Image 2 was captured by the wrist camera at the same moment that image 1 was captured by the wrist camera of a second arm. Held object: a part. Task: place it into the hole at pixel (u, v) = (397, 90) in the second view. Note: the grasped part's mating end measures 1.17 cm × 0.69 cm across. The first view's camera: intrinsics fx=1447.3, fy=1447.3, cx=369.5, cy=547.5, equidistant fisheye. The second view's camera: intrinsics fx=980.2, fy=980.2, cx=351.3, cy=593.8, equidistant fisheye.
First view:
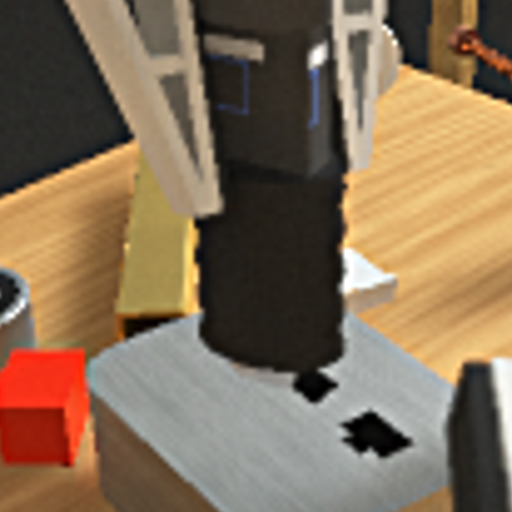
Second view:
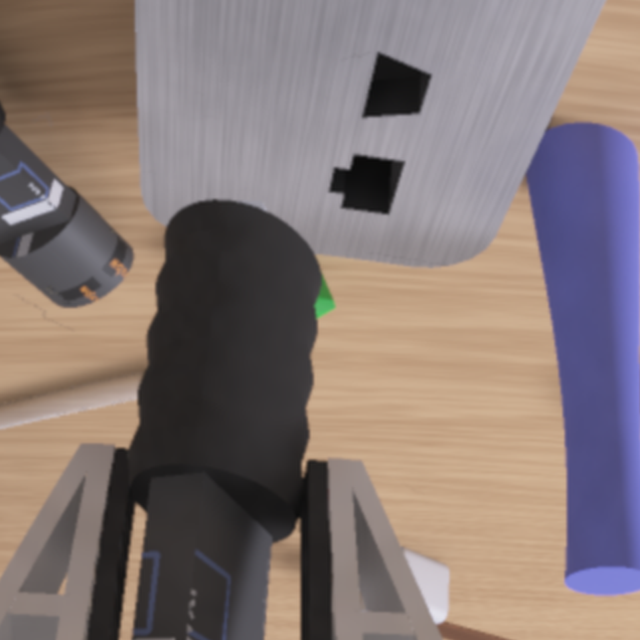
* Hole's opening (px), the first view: (311, 382)
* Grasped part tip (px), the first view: (272, 375)
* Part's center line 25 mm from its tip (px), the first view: (268, 243)
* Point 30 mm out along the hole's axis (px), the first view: (308, 238)
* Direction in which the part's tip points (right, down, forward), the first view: [-0.01, 0.75, 0.66]
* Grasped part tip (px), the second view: (250, 217)
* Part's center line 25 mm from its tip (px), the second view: (229, 387)
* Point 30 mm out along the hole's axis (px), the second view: (389, 276)
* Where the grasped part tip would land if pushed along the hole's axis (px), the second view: (262, 135)
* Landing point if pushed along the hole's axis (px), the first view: (275, 447)

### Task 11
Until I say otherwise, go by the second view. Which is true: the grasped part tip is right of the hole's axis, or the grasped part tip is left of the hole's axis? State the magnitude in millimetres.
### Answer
16.8 mm left

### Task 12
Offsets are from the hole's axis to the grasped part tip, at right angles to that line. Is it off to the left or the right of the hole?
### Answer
left

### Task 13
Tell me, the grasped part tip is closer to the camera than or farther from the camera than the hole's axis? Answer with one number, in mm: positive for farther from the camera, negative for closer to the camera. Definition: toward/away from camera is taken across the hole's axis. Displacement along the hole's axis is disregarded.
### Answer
10.8

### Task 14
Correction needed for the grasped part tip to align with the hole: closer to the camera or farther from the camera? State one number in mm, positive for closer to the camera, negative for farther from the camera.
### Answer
10.8

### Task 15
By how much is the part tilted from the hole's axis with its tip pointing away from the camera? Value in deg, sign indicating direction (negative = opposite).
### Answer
0

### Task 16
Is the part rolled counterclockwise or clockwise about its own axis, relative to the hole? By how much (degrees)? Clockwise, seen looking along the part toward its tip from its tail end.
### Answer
26 deg counterclockwise

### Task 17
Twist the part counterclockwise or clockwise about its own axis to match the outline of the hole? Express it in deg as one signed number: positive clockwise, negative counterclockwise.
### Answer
26

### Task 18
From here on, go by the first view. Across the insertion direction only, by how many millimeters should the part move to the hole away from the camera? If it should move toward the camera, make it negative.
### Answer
+18.9 mm

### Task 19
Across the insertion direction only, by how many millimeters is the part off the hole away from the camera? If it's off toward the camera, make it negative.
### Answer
-18.9 mm

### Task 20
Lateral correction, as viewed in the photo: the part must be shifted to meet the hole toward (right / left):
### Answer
Right

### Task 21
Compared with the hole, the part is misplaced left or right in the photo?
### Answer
Left
